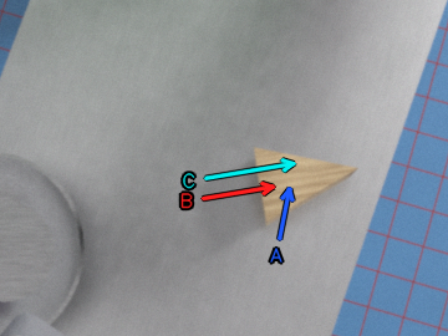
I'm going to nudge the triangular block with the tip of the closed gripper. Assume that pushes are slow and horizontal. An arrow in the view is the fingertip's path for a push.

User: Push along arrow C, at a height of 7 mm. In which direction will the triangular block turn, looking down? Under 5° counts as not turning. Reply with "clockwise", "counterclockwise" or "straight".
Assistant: clockwise
